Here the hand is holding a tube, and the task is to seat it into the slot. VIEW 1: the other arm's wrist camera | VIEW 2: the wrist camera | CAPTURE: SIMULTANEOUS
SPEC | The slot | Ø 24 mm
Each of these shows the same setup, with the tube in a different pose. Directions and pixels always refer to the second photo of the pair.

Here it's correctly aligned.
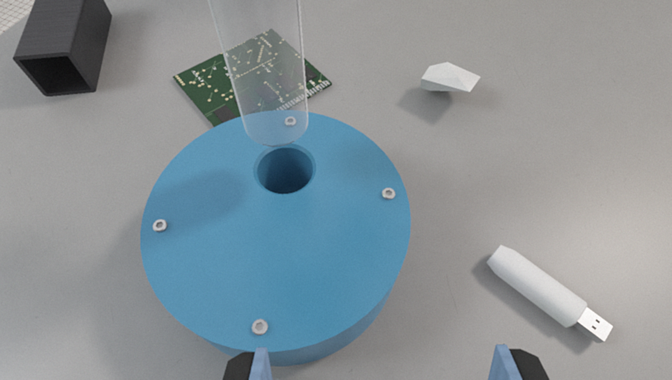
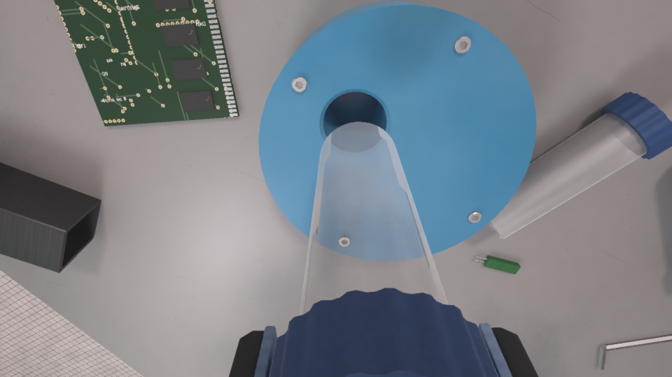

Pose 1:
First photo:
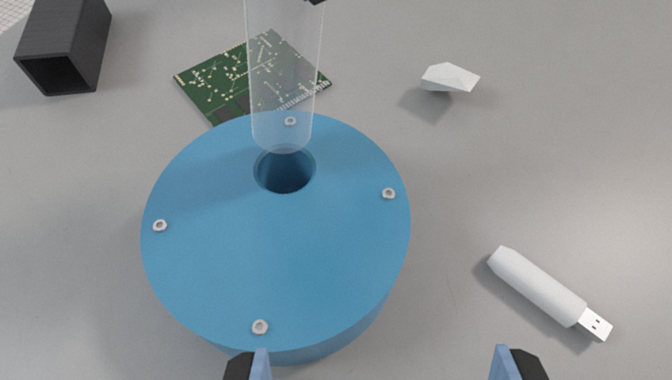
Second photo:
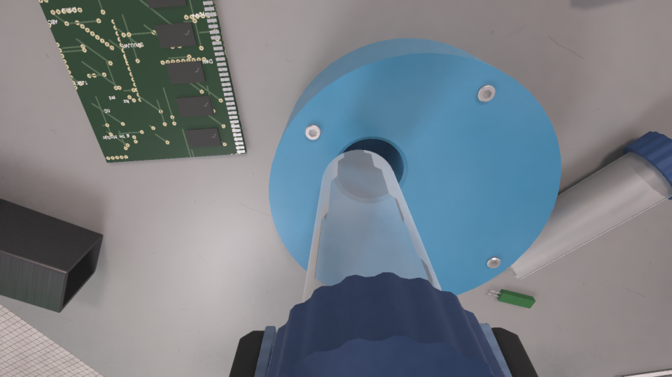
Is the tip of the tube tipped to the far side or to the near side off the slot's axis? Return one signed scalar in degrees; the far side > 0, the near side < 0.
8
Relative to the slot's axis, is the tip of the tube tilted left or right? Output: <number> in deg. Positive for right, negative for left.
-1
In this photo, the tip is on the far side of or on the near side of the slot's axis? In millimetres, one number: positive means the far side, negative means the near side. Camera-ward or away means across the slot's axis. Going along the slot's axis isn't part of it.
-4
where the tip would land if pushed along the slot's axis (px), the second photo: (356, 162)
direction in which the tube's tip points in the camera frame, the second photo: [0.02, -0.35, 0.94]
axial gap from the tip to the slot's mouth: 16 mm

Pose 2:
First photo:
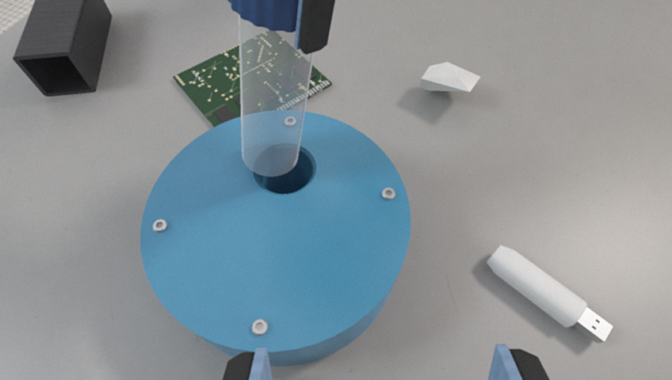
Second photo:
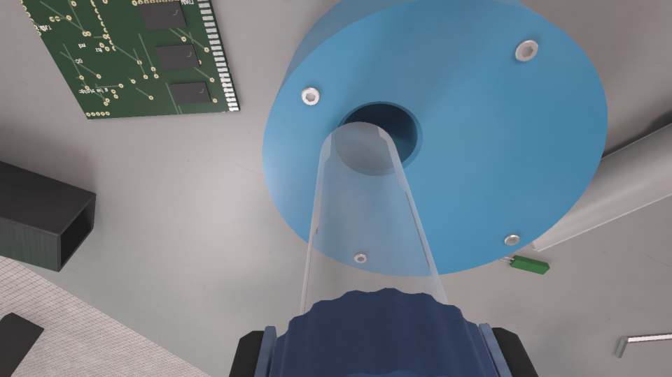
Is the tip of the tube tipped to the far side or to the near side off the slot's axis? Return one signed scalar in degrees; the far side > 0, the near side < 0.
10
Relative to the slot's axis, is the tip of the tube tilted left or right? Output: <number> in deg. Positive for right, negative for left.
-3
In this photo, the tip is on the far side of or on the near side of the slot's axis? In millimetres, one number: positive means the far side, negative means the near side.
2
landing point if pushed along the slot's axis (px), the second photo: (358, 149)
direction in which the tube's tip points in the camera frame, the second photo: [0.01, -0.48, 0.88]
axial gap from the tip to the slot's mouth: 4 mm

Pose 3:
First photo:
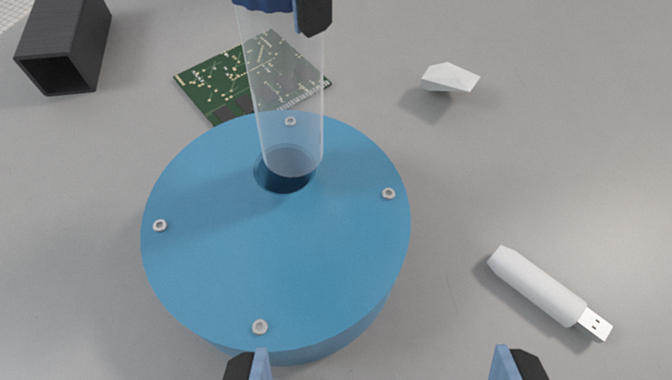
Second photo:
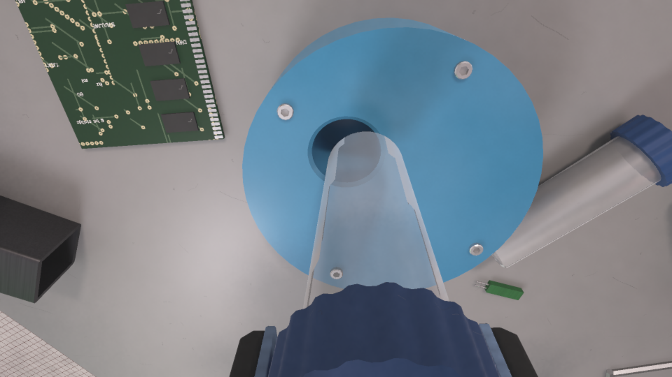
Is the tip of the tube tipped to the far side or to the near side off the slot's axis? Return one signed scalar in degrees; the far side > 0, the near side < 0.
3
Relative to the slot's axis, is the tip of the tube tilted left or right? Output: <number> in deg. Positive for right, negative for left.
1
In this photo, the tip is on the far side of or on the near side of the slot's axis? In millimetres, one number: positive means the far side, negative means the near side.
-2
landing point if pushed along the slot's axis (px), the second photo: (362, 148)
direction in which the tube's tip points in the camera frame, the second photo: [0.04, -0.44, 0.90]
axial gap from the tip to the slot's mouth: 14 mm
